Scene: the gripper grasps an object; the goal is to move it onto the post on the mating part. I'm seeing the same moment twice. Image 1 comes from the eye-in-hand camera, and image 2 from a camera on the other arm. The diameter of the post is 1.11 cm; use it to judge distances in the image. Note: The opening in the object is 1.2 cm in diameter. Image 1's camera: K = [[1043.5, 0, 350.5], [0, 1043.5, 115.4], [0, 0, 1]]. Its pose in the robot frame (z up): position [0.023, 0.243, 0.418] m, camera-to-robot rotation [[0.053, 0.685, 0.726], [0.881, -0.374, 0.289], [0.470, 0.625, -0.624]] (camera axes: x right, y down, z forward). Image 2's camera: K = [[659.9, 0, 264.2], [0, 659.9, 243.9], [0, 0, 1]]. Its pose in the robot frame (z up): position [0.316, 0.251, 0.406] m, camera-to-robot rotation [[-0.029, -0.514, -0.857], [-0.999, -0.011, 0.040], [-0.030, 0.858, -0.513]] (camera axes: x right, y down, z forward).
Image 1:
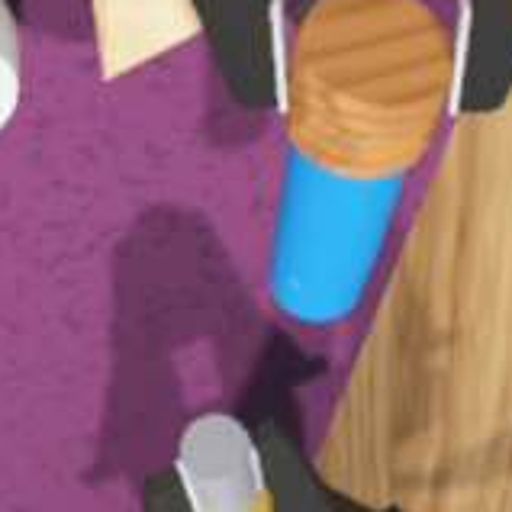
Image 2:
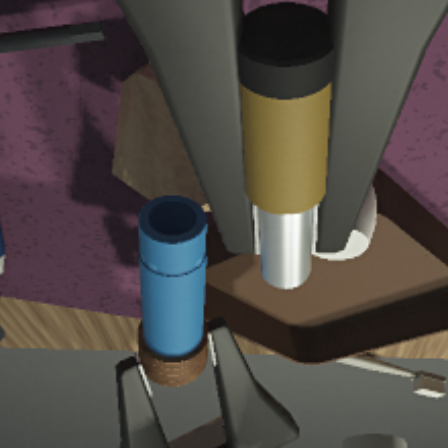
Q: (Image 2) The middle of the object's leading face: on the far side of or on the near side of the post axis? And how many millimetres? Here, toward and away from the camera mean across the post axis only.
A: 22.3 mm to the far side

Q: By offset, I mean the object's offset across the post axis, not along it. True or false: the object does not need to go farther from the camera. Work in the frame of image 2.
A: True

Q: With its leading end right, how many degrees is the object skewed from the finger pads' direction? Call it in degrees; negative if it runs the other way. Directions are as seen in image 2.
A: 8

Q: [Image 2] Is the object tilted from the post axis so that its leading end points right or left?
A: Right

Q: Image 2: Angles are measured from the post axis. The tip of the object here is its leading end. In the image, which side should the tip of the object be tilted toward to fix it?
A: Left

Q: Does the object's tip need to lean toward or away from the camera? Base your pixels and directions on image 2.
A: It needs to lean toward the camera.

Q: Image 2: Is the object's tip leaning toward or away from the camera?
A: It's leaning away from the camera.
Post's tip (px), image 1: [213, 446]
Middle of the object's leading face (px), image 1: [315, 277]
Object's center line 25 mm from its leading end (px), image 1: [334, 205]
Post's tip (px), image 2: [285, 268]
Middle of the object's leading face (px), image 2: [172, 217]
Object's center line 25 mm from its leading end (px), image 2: [172, 280]
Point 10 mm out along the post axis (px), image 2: [285, 292]
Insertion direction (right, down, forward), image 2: [-0.03, -0.61, -0.79]
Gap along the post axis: 4.3 mm
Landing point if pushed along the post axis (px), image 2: [170, 206]
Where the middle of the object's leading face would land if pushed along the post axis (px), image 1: [316, 288]
